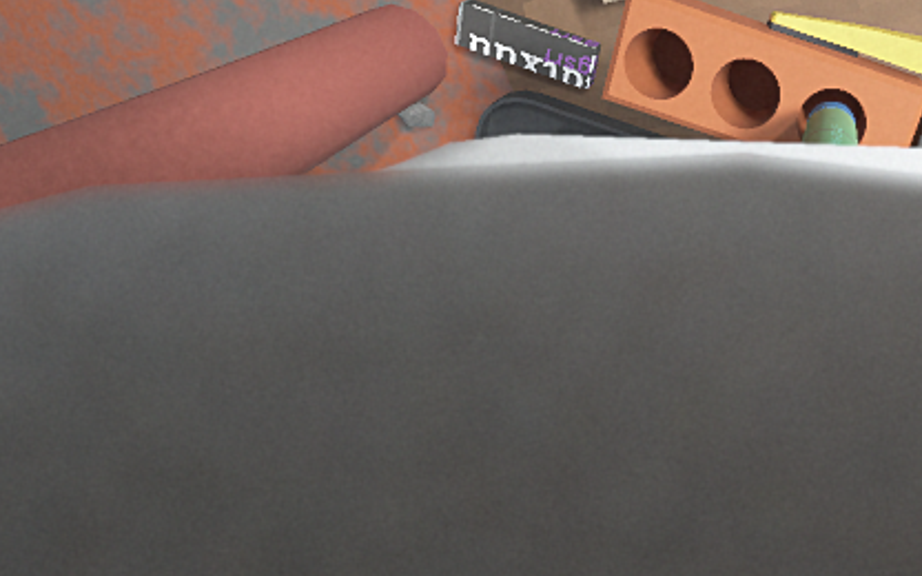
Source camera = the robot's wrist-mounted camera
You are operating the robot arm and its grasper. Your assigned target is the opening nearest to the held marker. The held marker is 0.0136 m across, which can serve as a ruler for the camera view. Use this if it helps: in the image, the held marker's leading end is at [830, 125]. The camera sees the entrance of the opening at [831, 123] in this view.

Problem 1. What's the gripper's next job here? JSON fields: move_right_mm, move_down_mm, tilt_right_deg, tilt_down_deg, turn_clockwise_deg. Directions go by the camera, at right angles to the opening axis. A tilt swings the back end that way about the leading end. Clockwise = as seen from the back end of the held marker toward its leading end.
{"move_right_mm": 0.1, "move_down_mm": 0.6, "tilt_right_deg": 0, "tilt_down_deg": 0, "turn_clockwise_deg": 0}
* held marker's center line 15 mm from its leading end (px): [830, 135]
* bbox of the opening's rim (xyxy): [796, 88, 866, 157]
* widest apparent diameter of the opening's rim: 70 px
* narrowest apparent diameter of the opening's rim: 69 px
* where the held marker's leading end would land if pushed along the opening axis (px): [831, 121]
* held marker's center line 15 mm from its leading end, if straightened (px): [830, 134]
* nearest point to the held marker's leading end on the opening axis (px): [831, 127]
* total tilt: 0 degrees
